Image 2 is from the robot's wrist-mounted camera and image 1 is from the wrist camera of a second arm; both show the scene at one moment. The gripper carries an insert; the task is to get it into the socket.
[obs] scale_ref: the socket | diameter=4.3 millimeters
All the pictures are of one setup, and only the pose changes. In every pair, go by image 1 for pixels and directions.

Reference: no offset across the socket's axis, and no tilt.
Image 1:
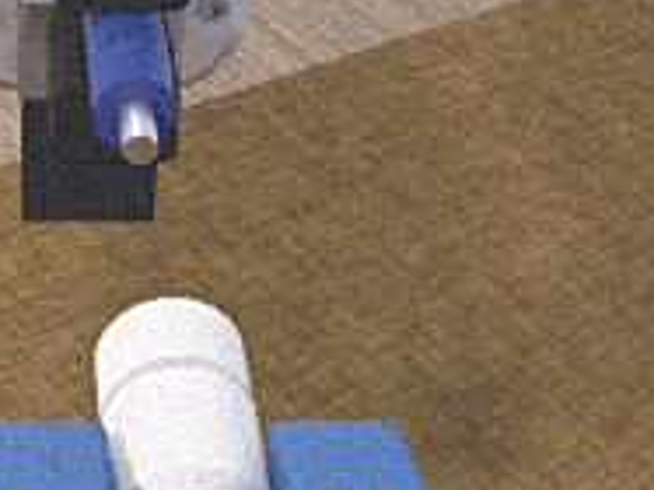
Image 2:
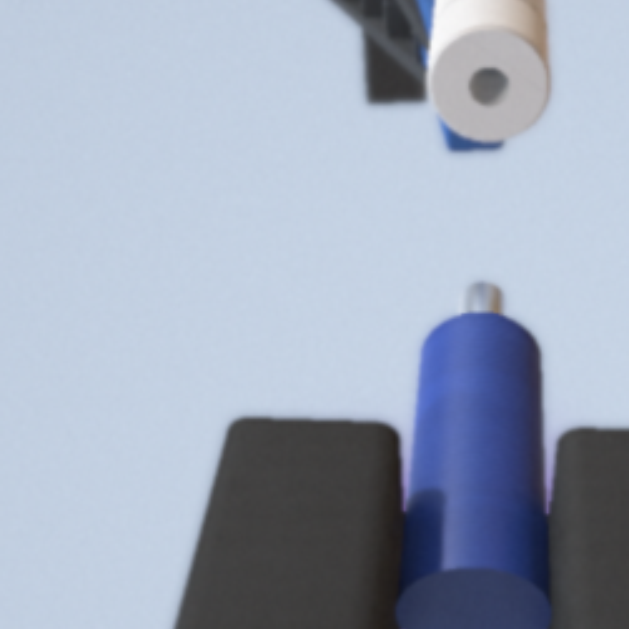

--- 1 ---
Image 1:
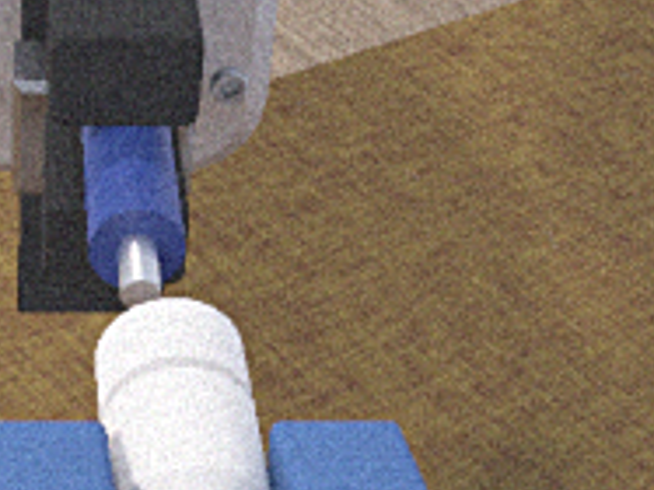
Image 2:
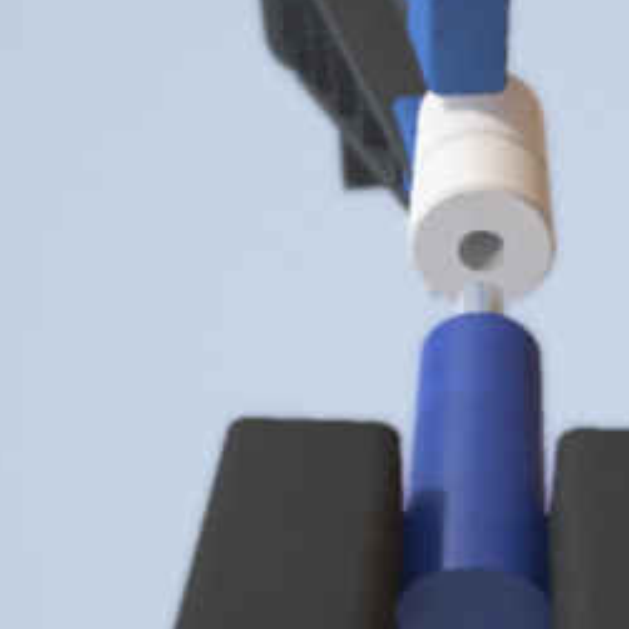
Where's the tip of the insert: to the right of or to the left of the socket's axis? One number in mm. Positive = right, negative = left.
-1.8
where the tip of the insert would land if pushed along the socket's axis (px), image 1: [148, 356]

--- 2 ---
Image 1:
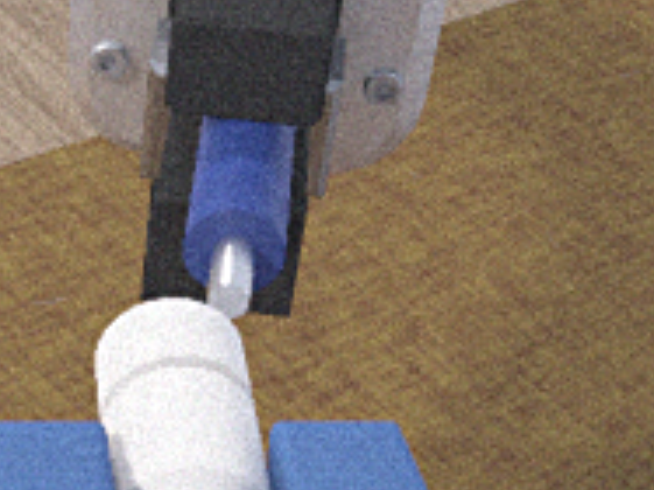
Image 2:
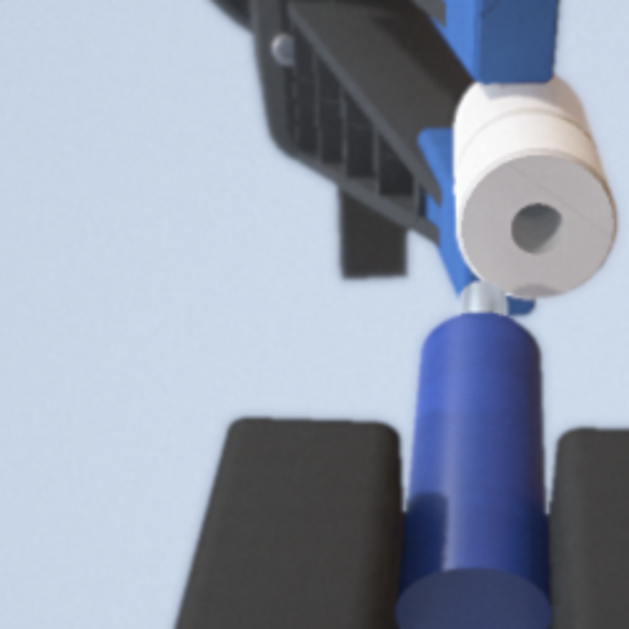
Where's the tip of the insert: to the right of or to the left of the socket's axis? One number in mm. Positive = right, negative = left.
5.9
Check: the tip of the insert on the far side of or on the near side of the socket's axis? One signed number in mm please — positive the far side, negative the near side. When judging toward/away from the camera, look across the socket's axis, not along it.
-3.0
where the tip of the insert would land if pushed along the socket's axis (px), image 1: [231, 317]

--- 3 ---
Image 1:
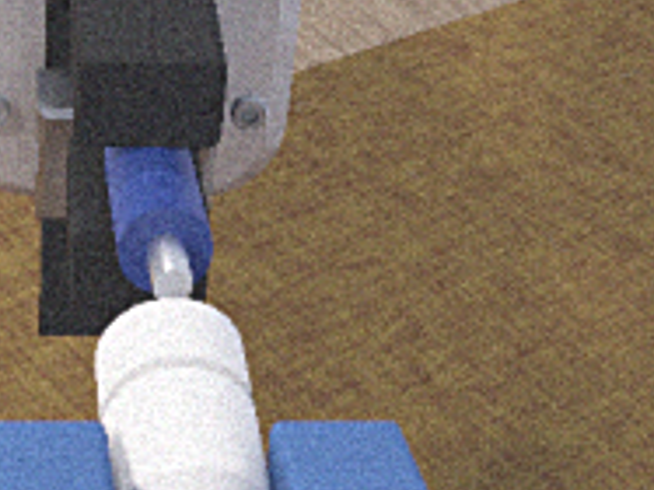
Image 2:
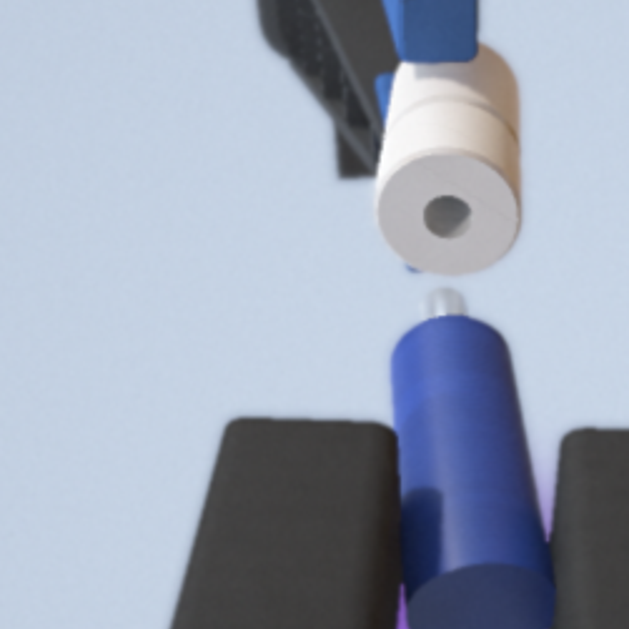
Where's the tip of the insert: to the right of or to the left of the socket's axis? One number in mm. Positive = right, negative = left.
1.2
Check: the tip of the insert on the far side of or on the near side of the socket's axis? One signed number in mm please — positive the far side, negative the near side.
0.3
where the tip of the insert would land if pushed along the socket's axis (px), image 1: [183, 357]

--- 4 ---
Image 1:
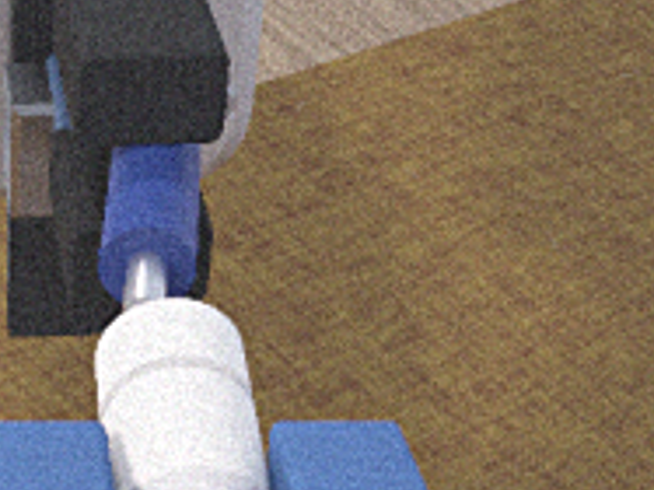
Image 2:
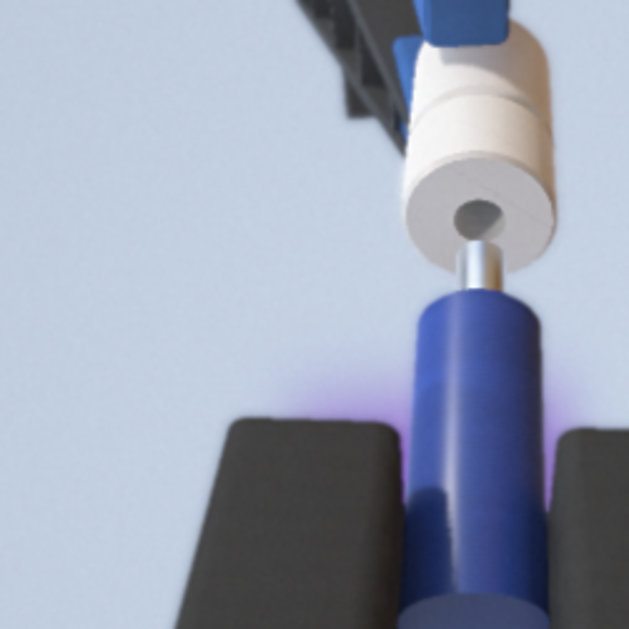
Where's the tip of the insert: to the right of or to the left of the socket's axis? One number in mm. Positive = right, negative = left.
-1.8
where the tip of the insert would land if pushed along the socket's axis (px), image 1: [148, 358]
